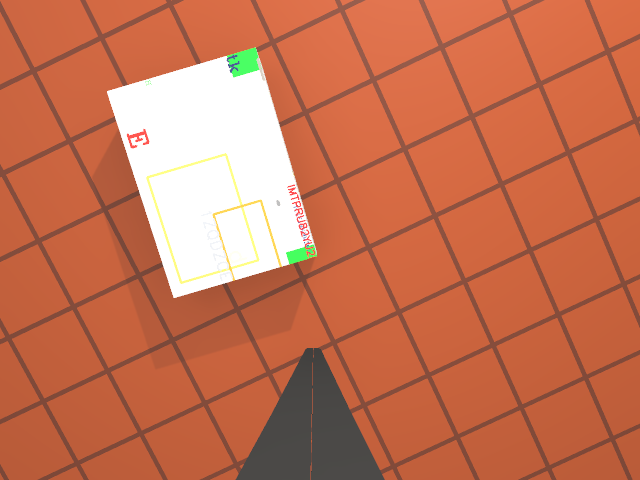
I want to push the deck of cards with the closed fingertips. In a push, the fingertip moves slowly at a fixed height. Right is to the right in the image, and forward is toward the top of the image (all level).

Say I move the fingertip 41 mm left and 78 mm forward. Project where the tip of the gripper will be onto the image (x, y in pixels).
(230, 196)

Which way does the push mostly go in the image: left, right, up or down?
up

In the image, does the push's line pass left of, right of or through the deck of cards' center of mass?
Through it

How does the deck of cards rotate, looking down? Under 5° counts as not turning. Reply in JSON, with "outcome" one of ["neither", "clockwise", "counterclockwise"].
{"outcome": "neither"}

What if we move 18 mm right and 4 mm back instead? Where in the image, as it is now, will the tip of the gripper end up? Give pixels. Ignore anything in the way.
(348, 358)

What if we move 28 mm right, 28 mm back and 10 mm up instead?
(370, 414)
